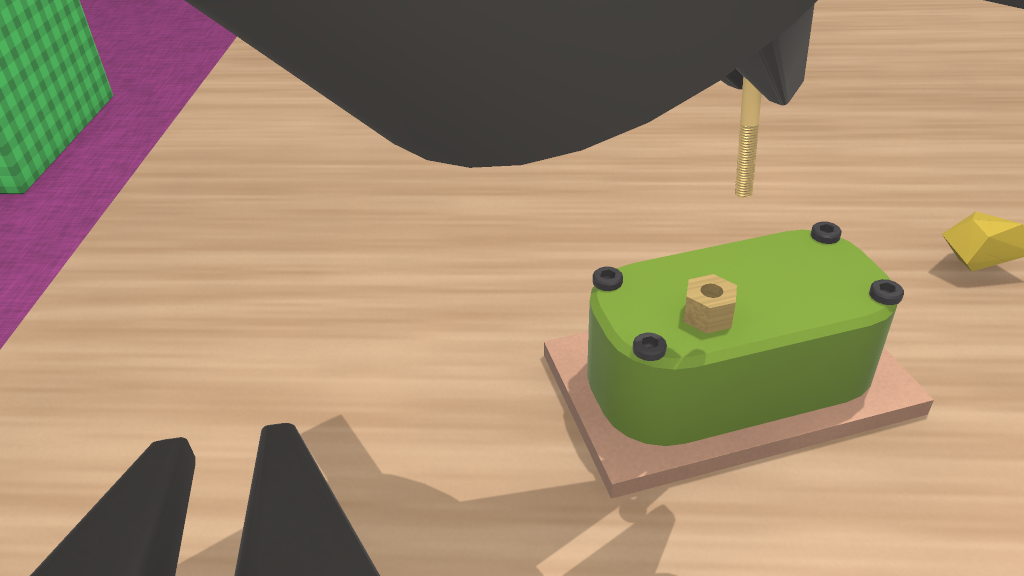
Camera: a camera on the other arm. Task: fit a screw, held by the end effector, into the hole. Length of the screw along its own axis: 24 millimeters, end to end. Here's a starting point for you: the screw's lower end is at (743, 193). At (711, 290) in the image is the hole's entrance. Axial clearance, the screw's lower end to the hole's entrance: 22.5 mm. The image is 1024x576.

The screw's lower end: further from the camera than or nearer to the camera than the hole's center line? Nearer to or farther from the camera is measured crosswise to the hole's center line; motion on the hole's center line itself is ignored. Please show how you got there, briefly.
Tip at (743, 193), hole at (711, 290)
Gap along the axis ≈ 22.5 mm
Pushed straight in, it lands at (726, 297)
Its miss has a component of 4.3 px nearer to the camera
Scale that way ≈ 3.37 px/mm
Offset = 4.3 / 3.37 = 1.3 mm
=> Nearer
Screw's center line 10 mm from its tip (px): (748, 139)
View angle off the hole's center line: 52°
